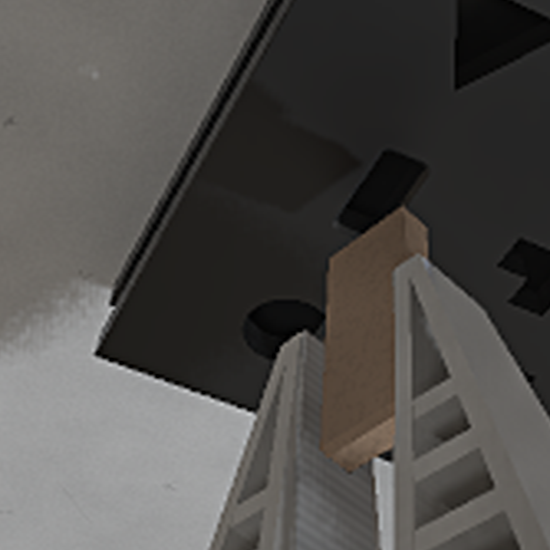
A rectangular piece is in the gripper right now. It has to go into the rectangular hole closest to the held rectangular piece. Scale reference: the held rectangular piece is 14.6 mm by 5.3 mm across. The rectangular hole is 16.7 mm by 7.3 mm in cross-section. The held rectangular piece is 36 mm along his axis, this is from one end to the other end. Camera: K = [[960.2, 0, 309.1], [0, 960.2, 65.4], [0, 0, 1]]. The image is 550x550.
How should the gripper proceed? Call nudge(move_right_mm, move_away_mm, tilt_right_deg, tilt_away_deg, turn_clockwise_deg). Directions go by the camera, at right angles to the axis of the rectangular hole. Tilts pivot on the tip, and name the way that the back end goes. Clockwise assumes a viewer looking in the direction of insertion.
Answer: nudge(0.9, -0.7, 1, 3, -19)
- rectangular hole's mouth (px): [380, 197]
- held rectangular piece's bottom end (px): [376, 240]
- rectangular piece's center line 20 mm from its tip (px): [378, 336]
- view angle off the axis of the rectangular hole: 39°
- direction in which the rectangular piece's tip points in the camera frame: [0.05, -0.46, 0.89]
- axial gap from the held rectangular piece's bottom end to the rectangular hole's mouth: 8.9 mm
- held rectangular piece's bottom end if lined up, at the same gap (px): [382, 236]
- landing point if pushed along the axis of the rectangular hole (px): [374, 201]
